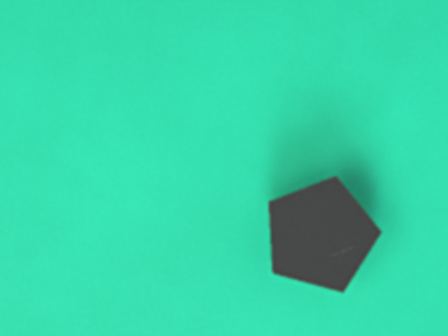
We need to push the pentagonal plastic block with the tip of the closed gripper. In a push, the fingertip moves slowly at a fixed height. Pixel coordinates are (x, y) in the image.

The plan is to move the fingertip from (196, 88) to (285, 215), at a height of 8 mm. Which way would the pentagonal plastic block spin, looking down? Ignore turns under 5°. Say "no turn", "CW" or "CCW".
CCW
